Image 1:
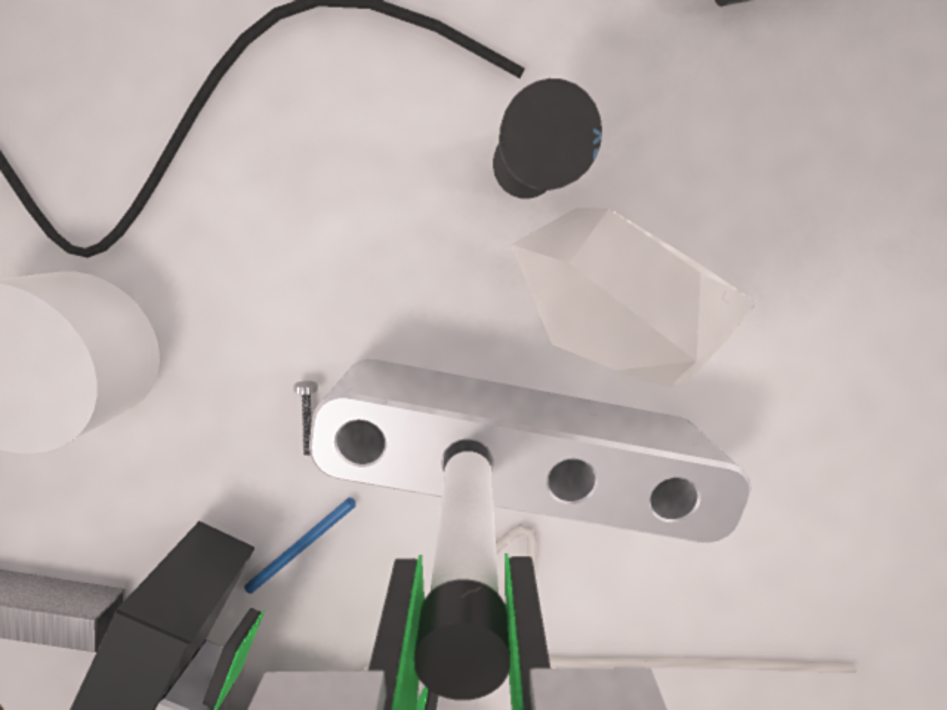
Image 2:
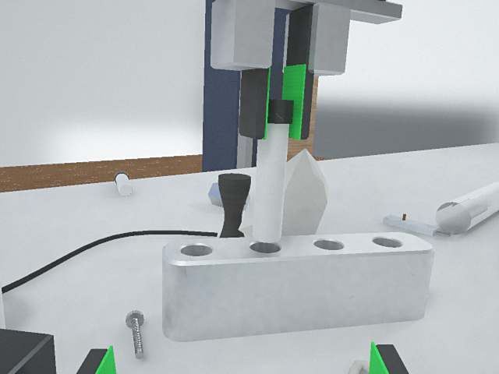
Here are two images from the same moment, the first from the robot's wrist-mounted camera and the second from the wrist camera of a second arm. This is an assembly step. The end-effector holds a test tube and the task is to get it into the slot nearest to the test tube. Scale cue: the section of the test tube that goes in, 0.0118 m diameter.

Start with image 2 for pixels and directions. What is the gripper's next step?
It's lined up and straight, so guide it straight in.

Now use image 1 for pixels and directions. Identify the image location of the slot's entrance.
(467, 462)

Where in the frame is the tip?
(468, 470)

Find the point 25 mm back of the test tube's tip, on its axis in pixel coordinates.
(466, 530)

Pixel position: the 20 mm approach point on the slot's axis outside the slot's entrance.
(465, 505)

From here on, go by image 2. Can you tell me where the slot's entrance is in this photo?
(265, 246)

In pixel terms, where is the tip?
(266, 238)

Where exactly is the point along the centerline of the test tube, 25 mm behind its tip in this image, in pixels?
(270, 179)

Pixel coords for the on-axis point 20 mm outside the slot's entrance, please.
(268, 200)

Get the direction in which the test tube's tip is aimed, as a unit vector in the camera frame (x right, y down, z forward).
[-0.05, 0.97, 0.23]

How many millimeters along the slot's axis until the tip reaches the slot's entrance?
4 mm

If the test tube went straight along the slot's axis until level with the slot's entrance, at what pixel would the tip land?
(266, 246)

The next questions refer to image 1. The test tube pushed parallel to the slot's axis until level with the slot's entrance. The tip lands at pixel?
(468, 463)
